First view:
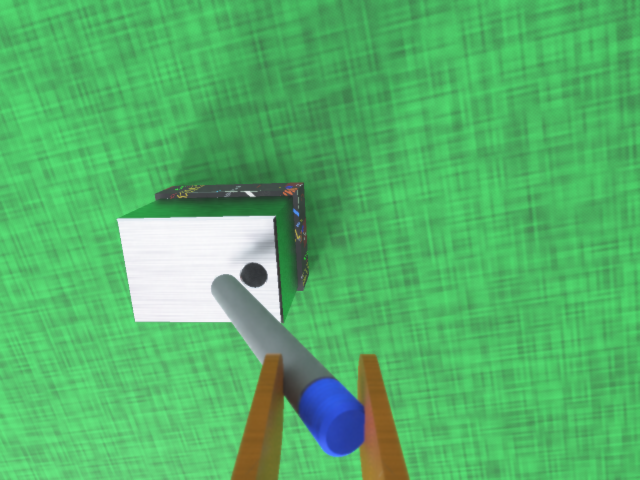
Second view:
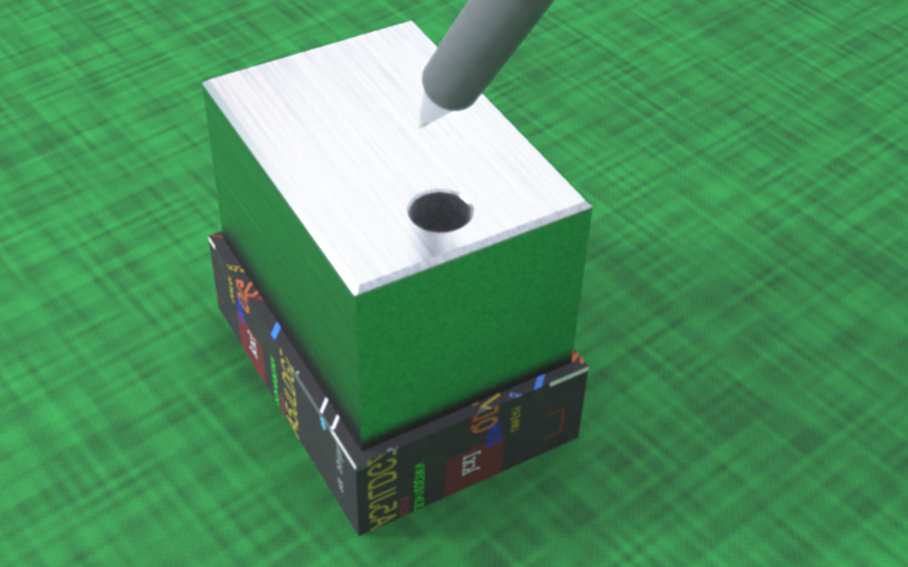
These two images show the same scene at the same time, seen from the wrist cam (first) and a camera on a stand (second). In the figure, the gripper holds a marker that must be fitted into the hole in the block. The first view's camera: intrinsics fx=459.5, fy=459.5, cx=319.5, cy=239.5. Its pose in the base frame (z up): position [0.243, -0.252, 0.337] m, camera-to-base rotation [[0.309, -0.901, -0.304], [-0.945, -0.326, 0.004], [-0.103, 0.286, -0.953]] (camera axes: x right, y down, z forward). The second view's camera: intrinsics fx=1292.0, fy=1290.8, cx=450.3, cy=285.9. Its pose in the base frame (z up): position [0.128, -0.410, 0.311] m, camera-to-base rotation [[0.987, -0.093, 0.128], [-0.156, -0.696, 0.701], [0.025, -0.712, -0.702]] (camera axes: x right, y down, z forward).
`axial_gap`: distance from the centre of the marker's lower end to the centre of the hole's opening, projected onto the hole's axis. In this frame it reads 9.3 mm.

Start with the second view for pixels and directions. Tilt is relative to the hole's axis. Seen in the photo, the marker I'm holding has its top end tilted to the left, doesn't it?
No
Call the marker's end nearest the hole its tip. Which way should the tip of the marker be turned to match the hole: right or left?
Right
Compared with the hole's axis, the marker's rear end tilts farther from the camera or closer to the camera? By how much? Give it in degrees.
25.0° closer
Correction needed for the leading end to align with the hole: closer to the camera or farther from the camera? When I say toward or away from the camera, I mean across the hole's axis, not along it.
Closer
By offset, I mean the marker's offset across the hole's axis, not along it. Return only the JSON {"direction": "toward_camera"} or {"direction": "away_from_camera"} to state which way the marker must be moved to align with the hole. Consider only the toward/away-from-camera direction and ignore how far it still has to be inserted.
{"direction": "toward_camera"}
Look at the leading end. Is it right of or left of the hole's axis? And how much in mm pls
4.1 mm left
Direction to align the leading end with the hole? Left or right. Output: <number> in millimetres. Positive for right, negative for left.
4.1
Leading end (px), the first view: (215, 276)
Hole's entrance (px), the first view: (253, 275)
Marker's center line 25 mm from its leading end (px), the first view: (229, 293)
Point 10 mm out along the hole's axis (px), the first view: (248, 284)
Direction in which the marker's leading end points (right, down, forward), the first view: [-0.41, -0.17, 0.90]
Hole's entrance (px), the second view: (440, 210)
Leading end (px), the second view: (420, 125)
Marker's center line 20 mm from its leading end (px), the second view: (455, 76)
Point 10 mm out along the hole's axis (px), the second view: (441, 168)
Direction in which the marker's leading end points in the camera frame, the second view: [-0.33, 0.33, 0.88]
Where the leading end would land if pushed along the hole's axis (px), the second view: (419, 163)
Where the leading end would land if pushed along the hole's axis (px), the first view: (222, 269)
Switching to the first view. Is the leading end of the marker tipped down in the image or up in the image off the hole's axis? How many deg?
5.5° down
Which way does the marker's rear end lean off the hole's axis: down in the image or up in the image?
Up
